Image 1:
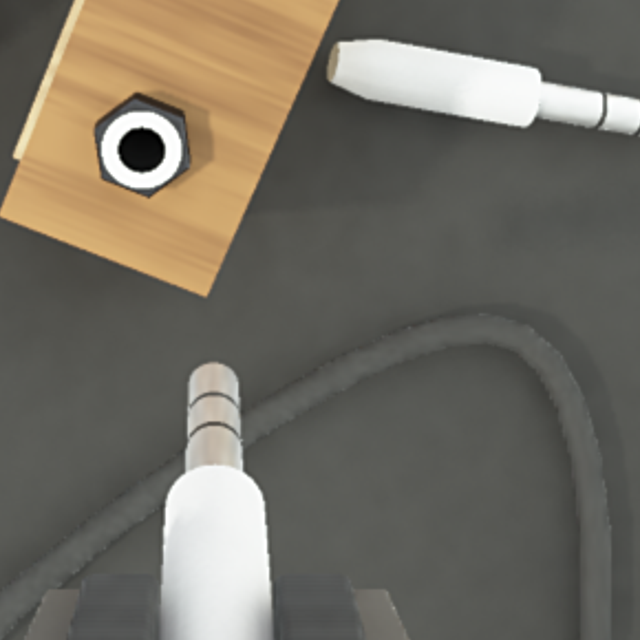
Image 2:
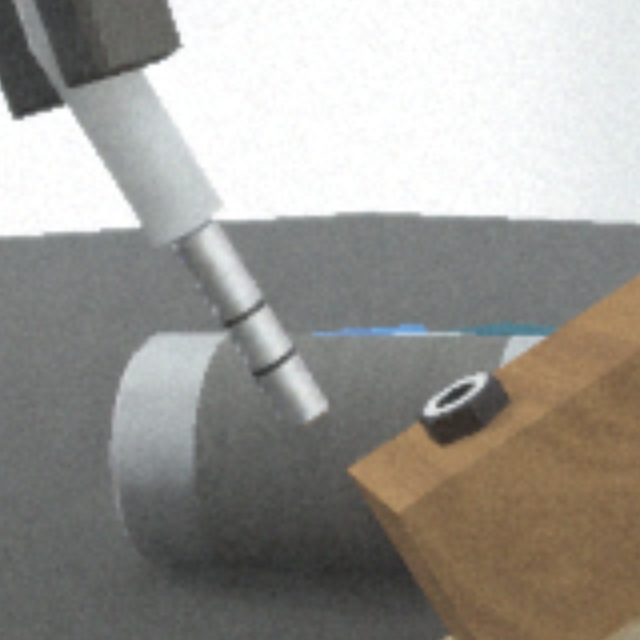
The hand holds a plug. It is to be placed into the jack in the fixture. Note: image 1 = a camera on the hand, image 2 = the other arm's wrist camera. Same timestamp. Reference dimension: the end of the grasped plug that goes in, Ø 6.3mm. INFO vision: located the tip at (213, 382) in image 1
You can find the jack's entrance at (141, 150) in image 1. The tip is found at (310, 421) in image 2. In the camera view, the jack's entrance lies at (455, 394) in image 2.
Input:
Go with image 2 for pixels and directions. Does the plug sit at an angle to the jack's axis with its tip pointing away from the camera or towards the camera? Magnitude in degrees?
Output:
Away, 0.2°

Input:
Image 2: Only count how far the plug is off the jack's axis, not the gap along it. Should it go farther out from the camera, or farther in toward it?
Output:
Farther out from the camera, 22 mm.

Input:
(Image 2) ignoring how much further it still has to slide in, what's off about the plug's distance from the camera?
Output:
it's too close

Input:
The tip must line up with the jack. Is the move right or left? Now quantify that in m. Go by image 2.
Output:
Right, 0.019 m
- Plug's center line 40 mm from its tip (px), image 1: (215, 564)
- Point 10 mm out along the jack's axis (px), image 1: (137, 172)
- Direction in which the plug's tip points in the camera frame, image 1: [-0.01, -0.23, 0.97]
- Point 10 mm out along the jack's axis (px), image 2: (420, 337)
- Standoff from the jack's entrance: 0.014 m
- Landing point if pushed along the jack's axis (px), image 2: (362, 504)
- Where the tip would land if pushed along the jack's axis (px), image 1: (213, 338)

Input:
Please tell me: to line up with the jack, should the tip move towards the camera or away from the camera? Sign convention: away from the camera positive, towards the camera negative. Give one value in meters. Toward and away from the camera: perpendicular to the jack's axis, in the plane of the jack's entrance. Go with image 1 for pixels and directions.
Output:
-0.026

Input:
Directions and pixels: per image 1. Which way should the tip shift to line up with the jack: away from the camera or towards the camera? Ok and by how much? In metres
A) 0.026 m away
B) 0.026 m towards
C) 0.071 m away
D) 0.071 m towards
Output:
B
